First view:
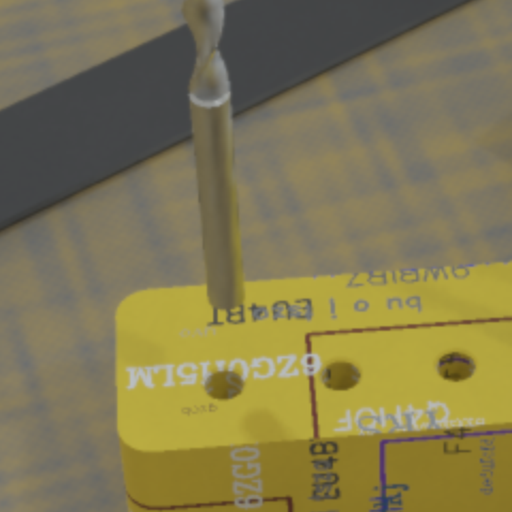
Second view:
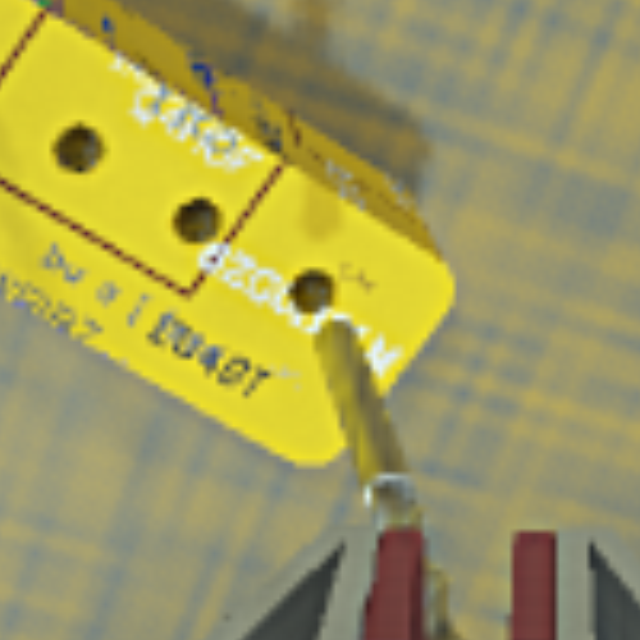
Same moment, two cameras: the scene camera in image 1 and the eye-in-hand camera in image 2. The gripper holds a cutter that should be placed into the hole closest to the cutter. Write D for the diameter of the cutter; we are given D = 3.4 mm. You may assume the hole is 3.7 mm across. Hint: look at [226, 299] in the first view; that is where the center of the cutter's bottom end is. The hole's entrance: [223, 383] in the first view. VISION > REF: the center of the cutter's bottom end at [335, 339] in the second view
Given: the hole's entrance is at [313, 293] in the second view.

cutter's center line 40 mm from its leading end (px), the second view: [436, 619]
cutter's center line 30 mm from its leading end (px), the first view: [205, 46]
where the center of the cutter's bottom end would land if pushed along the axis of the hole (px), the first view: [234, 392]
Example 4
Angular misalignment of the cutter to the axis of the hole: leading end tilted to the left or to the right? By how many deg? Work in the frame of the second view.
0 degrees
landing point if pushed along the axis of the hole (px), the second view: [312, 275]
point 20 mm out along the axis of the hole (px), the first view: [210, 231]
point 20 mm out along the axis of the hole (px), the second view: [351, 402]
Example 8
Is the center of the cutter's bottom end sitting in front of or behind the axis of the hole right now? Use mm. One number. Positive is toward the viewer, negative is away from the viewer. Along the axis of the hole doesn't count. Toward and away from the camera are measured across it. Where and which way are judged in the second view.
1.5
